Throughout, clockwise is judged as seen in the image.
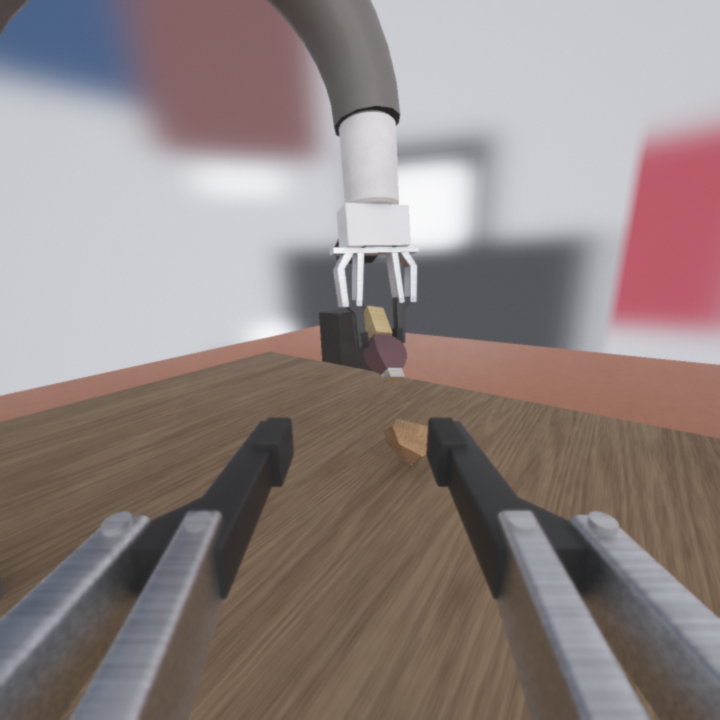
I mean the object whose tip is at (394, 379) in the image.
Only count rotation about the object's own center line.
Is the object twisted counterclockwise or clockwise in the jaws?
clockwise
